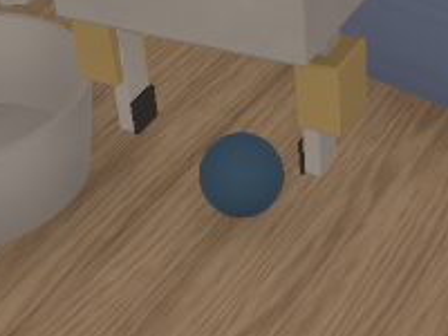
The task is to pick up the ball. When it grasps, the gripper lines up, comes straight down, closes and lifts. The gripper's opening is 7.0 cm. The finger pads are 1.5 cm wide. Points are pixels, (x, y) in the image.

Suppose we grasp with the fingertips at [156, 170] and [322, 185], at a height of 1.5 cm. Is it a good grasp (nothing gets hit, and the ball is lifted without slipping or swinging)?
Yes.
